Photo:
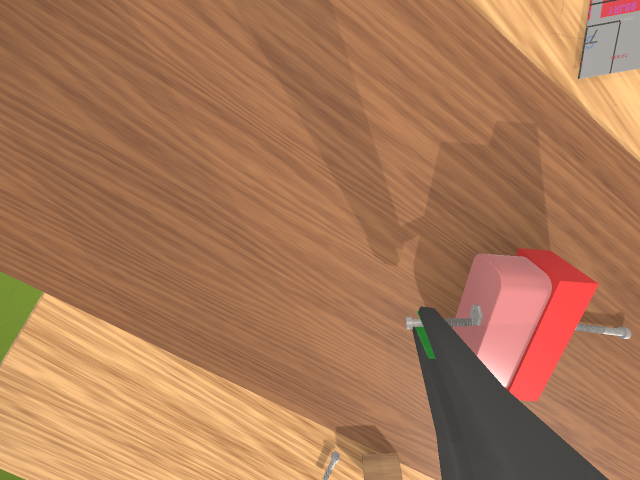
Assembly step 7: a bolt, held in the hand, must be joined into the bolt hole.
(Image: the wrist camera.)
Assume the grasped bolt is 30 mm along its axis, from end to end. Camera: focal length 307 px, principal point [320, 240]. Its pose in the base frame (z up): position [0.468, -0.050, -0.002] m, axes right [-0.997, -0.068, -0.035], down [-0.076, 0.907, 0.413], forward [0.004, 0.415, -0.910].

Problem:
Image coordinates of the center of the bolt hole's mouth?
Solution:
[474, 314]
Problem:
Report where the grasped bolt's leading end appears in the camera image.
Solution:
[472, 322]
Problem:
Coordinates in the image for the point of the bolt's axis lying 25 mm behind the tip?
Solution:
[416, 322]
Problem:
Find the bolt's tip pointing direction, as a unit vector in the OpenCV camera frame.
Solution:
[0.97, -0.08, -0.24]
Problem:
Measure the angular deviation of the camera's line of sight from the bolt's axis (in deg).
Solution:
79.0°
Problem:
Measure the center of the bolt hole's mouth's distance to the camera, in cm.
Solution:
16.8 cm
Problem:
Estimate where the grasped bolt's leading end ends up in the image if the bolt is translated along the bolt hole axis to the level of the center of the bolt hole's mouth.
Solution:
[476, 322]
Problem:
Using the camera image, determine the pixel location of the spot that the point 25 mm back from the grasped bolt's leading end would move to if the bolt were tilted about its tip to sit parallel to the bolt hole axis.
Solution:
[418, 318]
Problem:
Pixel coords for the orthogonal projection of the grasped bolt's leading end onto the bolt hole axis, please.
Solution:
[470, 314]
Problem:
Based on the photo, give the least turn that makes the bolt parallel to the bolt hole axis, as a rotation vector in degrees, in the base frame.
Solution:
[0, -9, -14]
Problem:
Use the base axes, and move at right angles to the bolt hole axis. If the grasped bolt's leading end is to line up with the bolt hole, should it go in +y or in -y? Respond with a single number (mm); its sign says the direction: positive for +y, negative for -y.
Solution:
-2
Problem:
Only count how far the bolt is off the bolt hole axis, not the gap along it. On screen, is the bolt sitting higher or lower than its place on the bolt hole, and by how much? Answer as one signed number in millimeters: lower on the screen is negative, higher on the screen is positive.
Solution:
-3 mm
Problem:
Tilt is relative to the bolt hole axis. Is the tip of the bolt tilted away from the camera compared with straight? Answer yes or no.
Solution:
no
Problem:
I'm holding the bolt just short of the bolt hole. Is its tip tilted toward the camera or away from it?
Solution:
Toward the camera.
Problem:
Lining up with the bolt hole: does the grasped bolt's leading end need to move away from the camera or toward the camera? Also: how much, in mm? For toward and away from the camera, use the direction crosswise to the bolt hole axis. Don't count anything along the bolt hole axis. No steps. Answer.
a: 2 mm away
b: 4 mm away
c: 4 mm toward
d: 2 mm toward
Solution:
a
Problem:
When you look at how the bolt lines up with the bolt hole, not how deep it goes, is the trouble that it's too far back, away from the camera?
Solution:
No
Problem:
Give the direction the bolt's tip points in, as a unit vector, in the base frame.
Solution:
[-0.96, -0.24, 0.15]
